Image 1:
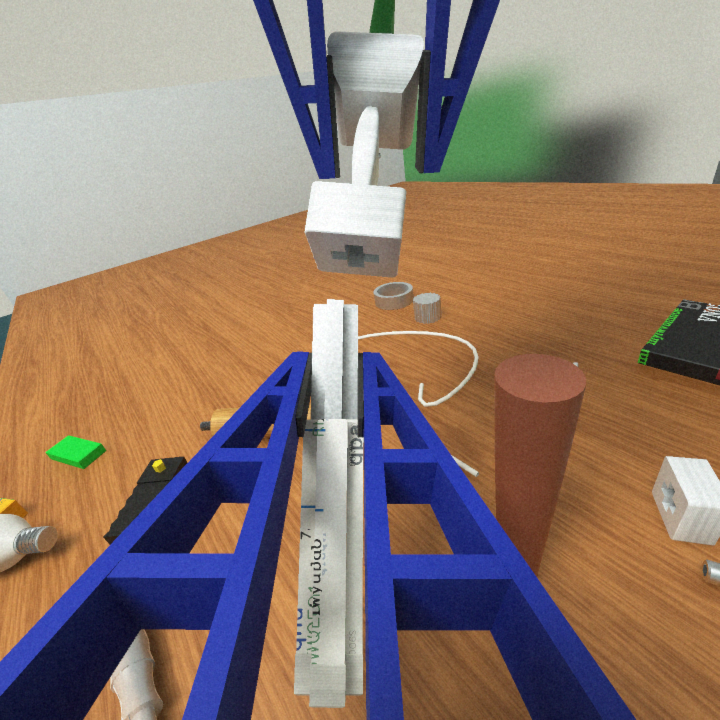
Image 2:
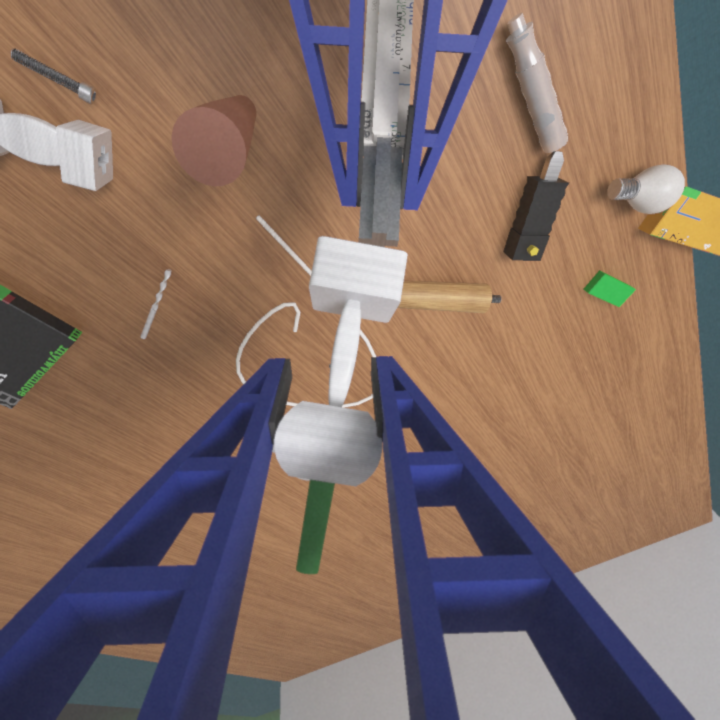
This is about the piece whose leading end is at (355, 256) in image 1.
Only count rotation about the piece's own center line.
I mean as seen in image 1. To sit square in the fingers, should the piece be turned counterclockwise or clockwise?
Clockwise
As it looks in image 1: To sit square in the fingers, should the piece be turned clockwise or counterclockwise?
Clockwise
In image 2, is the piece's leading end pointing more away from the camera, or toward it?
Away
